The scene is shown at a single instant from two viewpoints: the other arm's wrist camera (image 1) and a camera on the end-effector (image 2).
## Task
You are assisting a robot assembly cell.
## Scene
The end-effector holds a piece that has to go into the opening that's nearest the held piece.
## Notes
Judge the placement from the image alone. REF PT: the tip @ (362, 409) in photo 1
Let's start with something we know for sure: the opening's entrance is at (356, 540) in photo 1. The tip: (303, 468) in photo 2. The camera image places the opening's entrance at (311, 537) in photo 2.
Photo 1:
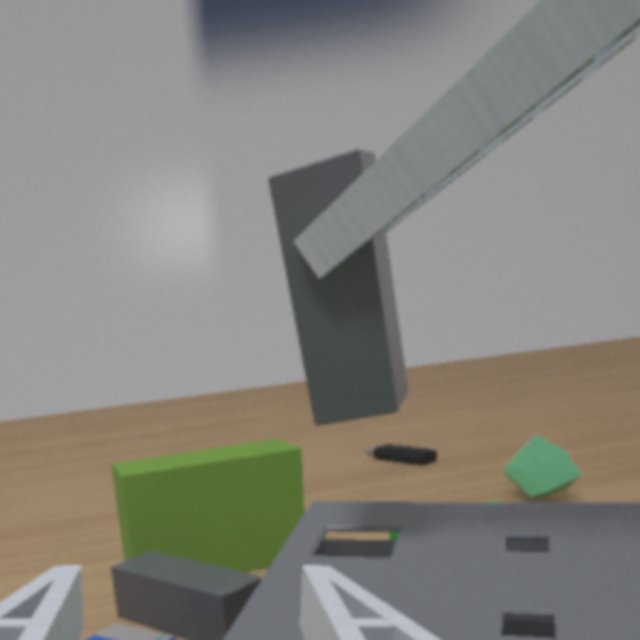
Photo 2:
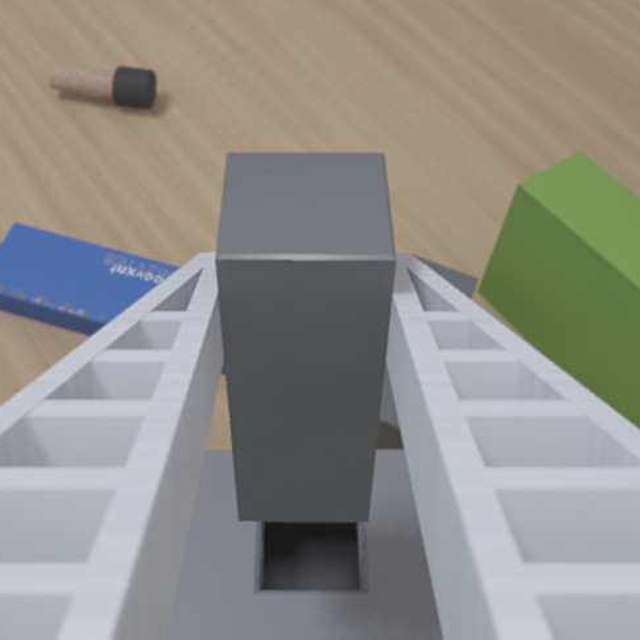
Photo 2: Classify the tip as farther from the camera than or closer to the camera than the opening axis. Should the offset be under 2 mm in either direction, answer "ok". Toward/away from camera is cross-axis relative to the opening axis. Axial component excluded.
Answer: Closer
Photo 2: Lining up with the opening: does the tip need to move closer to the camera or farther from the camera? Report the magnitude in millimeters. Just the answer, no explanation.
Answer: Farther, 3.4 mm
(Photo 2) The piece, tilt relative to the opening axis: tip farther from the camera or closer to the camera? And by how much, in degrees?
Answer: Closer, 8°
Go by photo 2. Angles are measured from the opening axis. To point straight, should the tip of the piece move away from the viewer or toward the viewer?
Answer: away
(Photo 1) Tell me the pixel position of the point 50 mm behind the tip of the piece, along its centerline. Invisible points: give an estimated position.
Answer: (331, 221)
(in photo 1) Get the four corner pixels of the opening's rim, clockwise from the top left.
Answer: (327, 526), (399, 527), (389, 556), (311, 554)
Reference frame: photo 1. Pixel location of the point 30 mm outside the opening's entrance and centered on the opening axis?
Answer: (353, 446)
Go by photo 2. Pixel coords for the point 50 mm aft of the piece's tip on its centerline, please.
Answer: (305, 273)
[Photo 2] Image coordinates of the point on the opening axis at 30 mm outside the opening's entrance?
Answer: (312, 478)
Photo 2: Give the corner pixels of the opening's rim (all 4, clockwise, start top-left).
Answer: (261, 489), (360, 489), (364, 588), (258, 588)
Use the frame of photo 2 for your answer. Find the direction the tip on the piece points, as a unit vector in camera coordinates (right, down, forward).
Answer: [-0.01, 0.72, 0.70]
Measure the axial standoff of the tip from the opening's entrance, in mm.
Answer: 41.2 mm
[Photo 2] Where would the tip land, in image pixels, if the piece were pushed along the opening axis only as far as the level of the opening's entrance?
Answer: (303, 552)
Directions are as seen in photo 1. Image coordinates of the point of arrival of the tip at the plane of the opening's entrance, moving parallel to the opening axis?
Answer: (366, 542)
